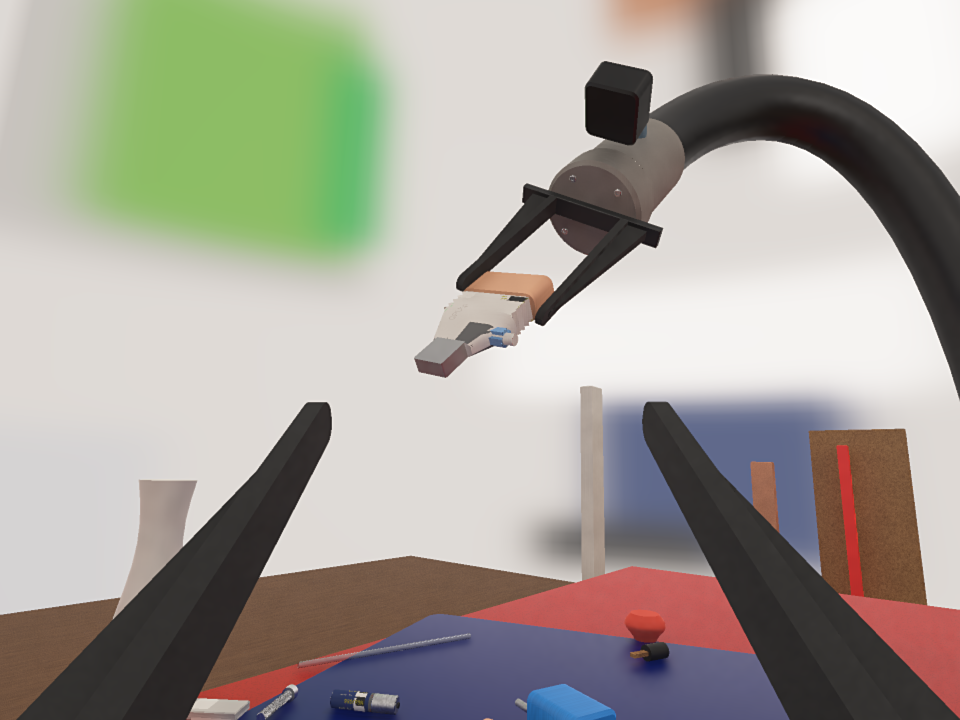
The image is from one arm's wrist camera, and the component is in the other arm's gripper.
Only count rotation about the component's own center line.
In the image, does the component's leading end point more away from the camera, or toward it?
Toward
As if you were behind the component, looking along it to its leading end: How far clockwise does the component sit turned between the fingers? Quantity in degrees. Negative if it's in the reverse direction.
+19
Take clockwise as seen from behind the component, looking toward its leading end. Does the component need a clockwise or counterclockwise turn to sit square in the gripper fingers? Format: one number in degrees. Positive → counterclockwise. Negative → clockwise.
+19
